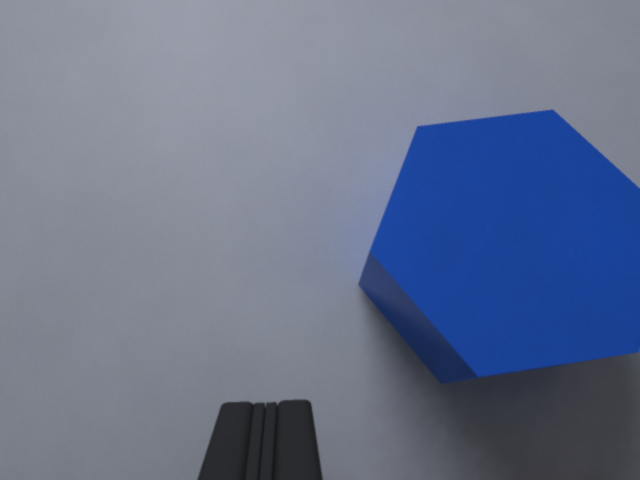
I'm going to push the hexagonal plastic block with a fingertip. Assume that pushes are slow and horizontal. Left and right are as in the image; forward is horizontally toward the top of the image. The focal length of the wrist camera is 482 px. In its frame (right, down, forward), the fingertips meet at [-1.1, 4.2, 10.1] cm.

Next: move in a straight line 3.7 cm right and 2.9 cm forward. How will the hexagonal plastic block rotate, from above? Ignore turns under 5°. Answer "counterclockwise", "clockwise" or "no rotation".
no rotation
